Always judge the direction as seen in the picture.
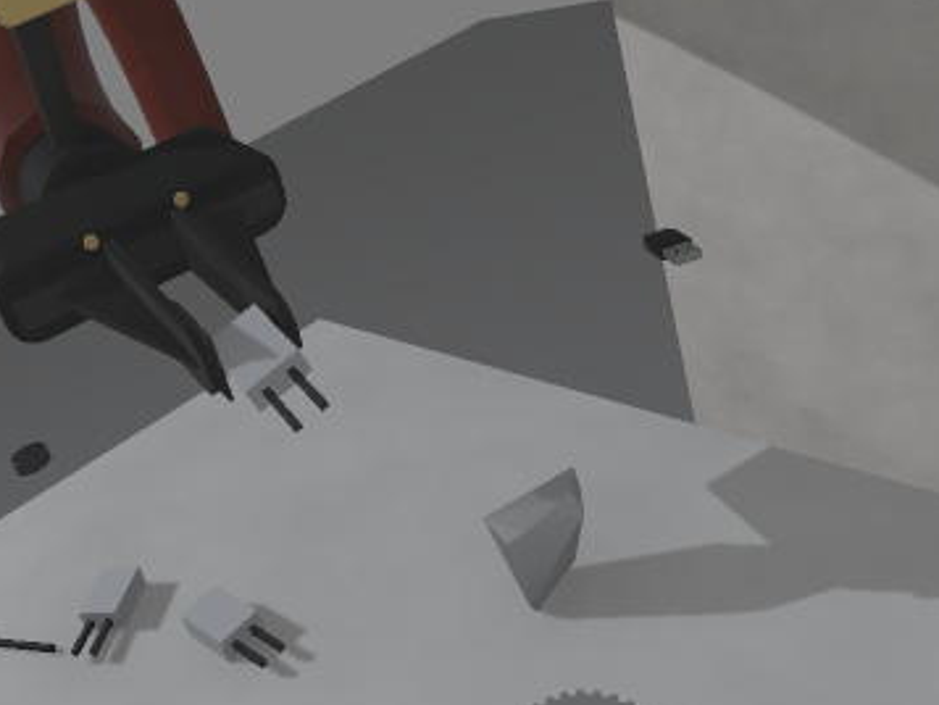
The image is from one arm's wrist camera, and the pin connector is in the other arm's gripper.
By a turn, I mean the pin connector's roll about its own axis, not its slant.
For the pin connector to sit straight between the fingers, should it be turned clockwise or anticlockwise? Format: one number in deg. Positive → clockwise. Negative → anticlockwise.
16
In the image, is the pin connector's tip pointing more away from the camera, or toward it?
Toward
